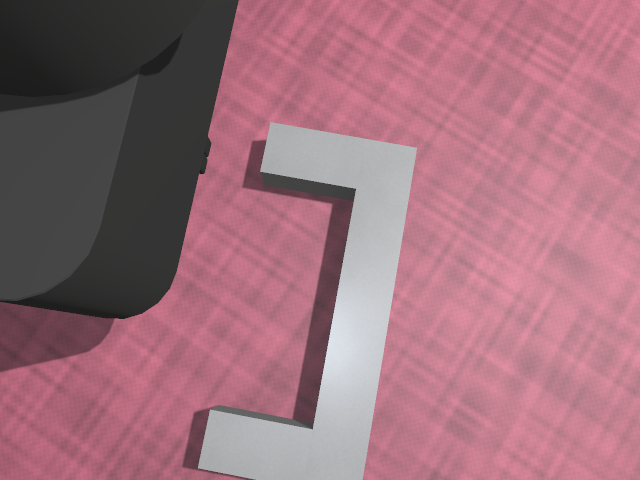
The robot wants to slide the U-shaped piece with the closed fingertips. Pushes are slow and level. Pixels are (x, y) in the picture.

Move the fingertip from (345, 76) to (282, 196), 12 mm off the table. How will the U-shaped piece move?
It slides, and turns counterclockwise by about 10° (seen from above).
